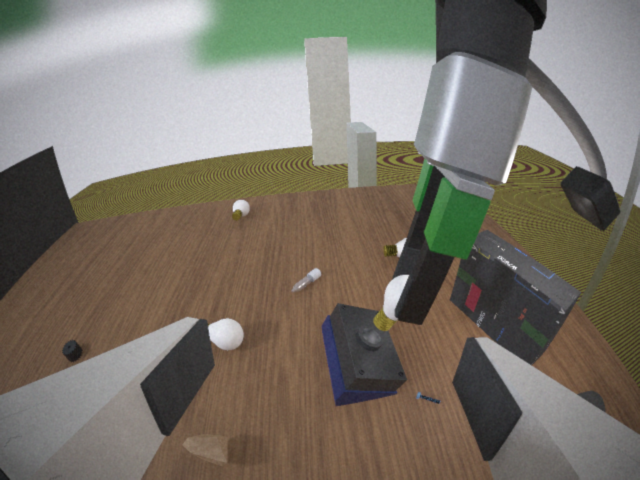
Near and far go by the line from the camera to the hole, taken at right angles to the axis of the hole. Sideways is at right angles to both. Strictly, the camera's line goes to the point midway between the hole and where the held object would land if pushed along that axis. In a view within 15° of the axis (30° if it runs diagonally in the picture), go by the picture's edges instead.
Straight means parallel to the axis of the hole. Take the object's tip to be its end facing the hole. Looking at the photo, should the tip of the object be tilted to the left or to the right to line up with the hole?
To the right.
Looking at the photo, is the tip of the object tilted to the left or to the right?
To the left.
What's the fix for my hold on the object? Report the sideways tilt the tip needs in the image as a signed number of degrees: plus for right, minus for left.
5°
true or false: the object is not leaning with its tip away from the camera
false
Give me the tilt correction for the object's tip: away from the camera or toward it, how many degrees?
Toward the camera, 6°
